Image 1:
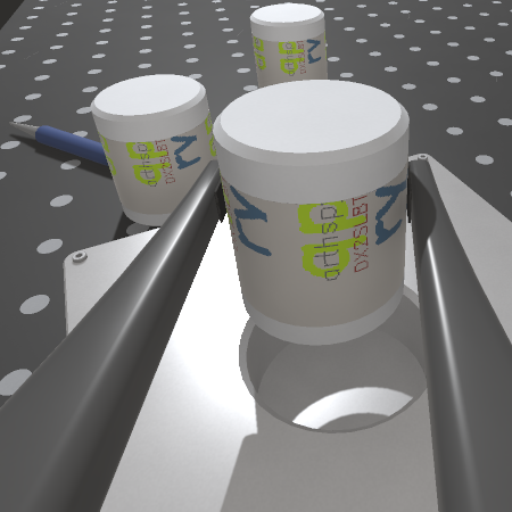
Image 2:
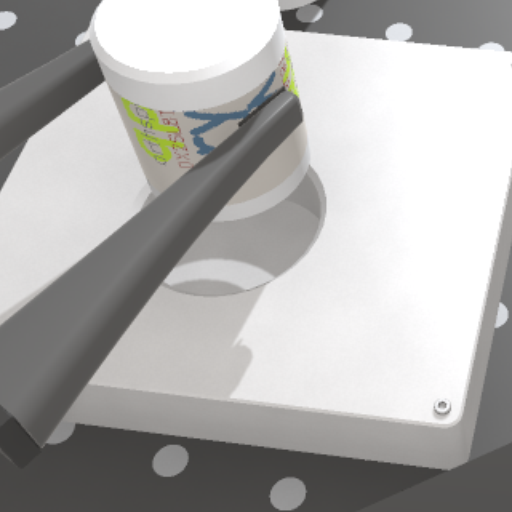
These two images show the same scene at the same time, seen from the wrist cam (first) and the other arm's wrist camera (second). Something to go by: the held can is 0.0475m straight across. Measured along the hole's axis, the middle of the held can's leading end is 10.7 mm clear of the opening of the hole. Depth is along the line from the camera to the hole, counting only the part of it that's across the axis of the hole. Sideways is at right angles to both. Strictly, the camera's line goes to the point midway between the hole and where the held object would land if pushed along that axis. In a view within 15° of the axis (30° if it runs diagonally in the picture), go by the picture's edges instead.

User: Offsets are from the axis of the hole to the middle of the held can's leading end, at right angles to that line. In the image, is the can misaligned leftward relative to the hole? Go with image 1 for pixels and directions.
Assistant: Yes
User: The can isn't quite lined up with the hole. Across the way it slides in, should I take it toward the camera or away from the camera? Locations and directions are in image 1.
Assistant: toward
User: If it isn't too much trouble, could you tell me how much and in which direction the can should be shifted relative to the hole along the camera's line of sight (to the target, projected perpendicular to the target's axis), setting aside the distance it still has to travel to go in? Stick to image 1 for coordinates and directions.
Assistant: 10.3 mm toward the camera
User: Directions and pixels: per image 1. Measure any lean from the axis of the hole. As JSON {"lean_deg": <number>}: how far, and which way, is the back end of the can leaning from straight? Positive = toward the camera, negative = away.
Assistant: {"lean_deg": -2.3}
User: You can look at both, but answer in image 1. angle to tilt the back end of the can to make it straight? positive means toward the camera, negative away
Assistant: +2.3°
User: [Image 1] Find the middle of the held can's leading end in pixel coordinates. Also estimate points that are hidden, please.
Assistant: (324, 287)
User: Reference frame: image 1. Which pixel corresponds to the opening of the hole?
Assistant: (340, 337)
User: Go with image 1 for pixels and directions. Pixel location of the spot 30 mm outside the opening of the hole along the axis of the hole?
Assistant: (336, 260)
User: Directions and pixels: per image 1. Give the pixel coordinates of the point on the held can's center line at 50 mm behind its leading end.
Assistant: (314, 137)
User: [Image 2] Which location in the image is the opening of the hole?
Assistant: (227, 214)
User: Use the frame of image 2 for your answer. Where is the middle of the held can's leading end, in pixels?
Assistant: (230, 163)
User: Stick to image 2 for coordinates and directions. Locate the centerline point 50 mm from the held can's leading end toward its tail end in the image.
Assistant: (190, 34)
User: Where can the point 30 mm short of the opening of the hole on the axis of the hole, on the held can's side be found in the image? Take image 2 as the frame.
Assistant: (201, 148)
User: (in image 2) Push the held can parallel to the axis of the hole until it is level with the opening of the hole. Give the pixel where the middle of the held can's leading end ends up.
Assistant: (239, 186)
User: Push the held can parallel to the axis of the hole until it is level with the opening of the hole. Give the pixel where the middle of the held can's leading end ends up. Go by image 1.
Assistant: (326, 312)
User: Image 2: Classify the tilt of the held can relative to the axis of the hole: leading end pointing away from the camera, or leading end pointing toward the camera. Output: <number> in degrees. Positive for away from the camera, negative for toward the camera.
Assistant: -1.3
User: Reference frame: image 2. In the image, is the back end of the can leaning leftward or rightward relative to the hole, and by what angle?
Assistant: Rightward, 1.9°
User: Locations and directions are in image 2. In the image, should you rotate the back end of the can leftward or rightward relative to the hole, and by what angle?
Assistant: Leftward, 1.9°
